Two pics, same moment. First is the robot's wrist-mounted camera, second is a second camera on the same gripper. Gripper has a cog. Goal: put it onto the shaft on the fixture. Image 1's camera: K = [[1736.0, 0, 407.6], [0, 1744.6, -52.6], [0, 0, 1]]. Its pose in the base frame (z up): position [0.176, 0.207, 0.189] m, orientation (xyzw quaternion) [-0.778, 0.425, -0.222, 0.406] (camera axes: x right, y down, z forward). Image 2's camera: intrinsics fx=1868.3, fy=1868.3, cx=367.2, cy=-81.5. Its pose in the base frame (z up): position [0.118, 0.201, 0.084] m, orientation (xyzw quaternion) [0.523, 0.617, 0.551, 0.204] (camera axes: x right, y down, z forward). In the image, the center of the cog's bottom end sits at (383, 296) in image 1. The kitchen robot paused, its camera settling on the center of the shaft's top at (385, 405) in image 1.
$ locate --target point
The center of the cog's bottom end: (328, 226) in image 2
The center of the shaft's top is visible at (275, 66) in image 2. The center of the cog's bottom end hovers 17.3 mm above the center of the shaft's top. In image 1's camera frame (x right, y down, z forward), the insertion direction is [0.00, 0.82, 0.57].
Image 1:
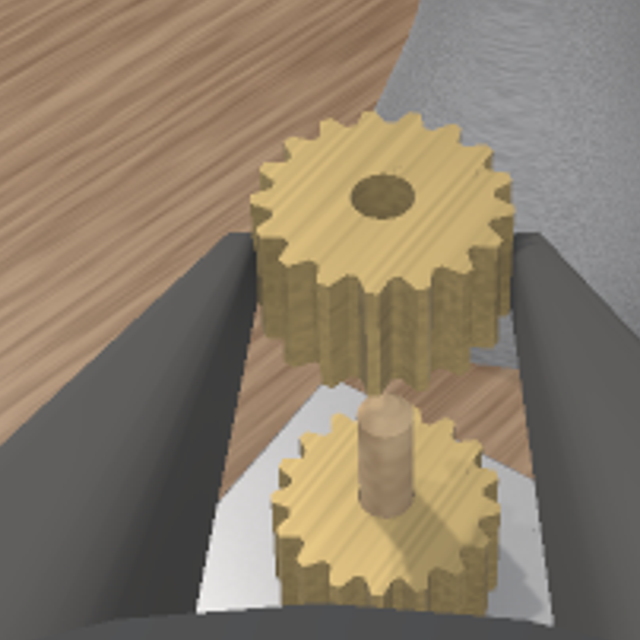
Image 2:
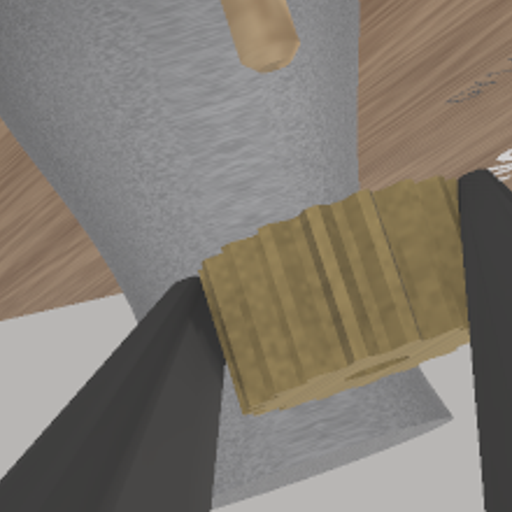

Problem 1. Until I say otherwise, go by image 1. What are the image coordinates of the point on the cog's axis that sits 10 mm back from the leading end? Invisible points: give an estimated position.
(383, 228)
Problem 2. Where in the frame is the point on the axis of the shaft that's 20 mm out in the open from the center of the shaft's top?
(383, 278)
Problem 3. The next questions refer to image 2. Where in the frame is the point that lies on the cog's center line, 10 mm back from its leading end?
(361, 323)
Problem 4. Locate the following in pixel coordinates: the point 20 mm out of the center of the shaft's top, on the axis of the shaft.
(337, 252)
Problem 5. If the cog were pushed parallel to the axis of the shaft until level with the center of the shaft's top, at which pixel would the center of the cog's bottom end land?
(275, 66)
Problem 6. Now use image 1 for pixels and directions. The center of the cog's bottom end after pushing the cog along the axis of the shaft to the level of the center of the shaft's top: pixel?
(385, 405)
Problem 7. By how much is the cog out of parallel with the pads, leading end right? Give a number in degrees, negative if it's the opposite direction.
0.0
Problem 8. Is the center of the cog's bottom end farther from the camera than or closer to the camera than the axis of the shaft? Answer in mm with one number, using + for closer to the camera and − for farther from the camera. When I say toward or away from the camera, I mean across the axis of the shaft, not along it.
0.0
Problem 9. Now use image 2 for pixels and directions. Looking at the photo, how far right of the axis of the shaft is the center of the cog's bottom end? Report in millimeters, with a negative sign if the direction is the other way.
0.0
